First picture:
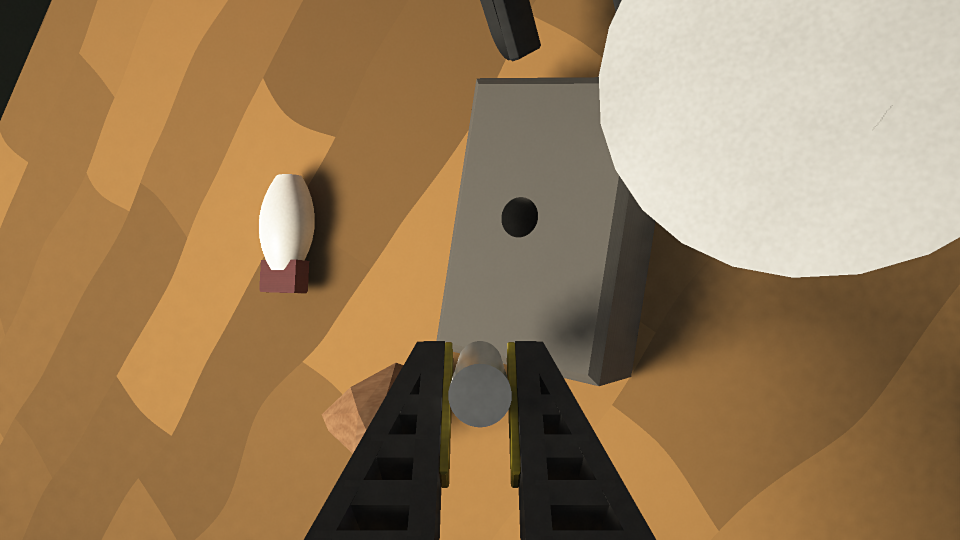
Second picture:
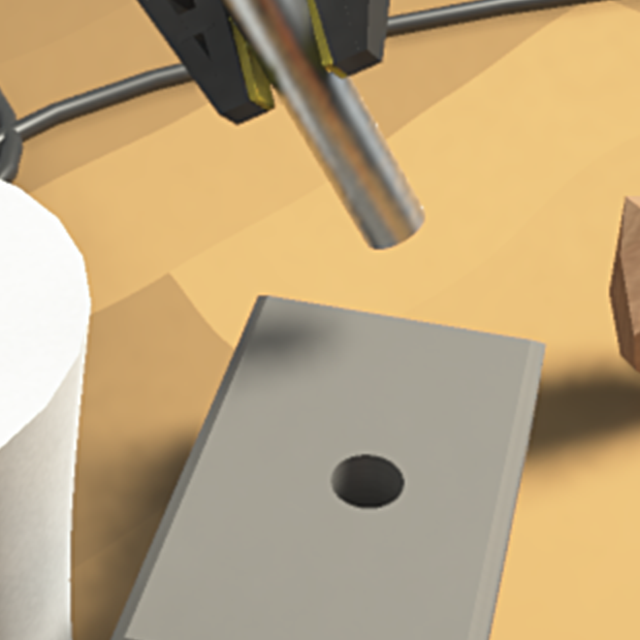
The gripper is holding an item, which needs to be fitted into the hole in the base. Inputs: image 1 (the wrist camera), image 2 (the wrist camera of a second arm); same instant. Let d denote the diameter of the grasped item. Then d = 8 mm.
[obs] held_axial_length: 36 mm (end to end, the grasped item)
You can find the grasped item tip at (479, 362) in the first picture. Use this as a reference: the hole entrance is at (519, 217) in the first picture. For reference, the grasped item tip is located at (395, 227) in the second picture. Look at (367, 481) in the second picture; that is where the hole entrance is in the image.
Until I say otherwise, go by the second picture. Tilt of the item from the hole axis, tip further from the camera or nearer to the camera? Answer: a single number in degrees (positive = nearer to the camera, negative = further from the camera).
+2
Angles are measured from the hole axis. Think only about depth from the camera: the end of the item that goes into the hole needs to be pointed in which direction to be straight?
Away from the camera
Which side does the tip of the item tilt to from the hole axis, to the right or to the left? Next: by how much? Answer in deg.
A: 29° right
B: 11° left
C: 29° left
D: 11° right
A
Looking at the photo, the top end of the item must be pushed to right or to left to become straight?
right
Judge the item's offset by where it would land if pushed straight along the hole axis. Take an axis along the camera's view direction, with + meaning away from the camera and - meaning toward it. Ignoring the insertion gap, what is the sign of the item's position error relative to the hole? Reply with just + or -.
+
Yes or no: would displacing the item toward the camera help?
Yes
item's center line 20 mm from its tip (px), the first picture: (479, 377)
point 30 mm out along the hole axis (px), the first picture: (440, 192)
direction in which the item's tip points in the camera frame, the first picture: [0.00, 0.03, 1.00]
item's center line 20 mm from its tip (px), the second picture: (317, 92)
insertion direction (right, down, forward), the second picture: [0.02, 0.70, 0.72]
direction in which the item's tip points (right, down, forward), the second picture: [0.49, 0.67, 0.56]
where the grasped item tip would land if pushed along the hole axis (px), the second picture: (389, 315)
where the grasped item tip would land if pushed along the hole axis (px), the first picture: (513, 358)
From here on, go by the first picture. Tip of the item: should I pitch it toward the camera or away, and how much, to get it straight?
Toward, 29°
